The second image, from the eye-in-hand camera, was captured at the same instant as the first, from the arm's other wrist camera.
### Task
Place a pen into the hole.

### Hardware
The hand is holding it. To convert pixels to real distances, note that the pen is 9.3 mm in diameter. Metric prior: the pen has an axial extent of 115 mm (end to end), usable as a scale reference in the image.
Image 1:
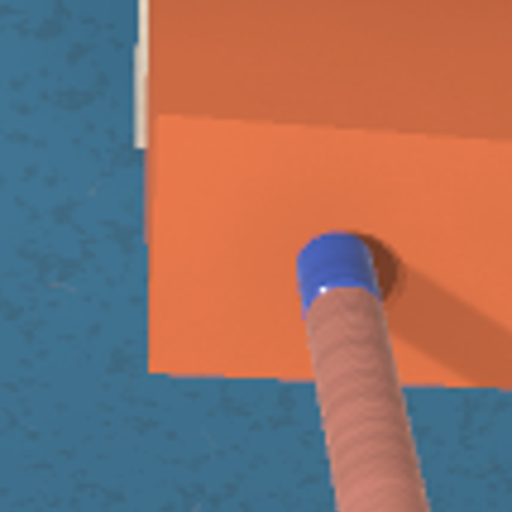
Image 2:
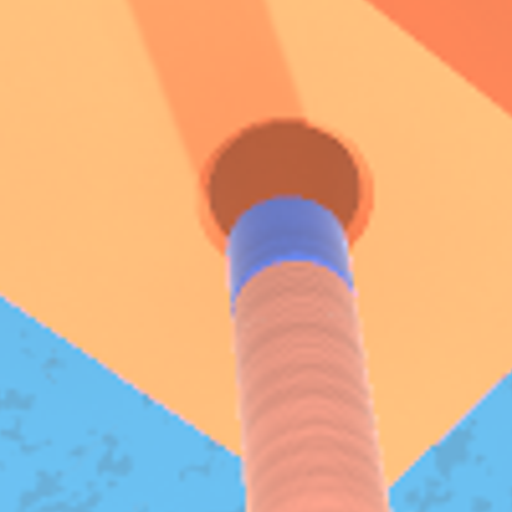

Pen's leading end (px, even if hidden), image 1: (333, 259)
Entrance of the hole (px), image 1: (351, 280)
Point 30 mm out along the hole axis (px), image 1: (377, 438)
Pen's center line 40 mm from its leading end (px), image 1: (379, 487)
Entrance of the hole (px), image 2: (285, 197)
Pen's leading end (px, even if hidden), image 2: (286, 245)
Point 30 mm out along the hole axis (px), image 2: (314, 412)
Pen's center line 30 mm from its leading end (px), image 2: (310, 448)
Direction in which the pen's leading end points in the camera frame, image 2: [-0.06, -0.57, 0.82]
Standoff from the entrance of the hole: 0 mm
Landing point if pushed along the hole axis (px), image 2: (286, 243)
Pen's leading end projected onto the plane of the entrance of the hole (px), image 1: (332, 258)
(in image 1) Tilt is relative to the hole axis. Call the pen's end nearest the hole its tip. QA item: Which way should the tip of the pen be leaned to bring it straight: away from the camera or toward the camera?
The tip should be leaned 2° away from the camera.
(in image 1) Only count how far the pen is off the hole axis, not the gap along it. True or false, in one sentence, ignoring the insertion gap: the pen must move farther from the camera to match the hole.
True, it must move farther from the camera.
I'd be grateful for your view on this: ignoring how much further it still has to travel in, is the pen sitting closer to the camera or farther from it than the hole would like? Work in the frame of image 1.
closer
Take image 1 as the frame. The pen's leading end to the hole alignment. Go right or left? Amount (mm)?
Right, 2 mm
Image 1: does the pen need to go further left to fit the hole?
no
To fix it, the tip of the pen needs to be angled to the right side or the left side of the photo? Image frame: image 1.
It needs to be angled to the right side.
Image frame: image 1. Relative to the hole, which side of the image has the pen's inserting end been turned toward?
Left
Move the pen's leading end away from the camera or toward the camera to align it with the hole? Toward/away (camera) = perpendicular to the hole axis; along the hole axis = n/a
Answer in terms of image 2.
Toward
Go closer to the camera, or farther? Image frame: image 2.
Closer.
